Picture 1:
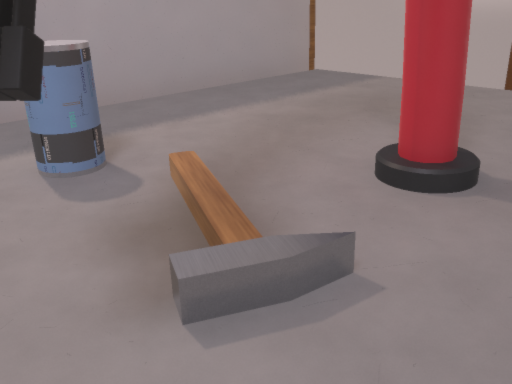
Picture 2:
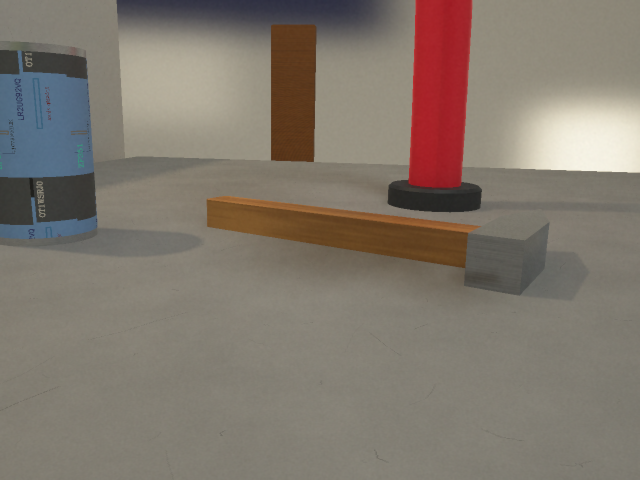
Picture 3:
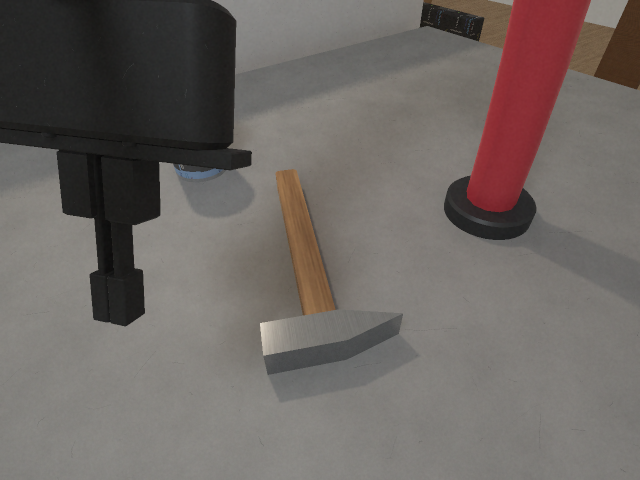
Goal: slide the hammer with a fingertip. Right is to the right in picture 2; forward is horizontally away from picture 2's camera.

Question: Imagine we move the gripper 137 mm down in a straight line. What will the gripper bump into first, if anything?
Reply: The table
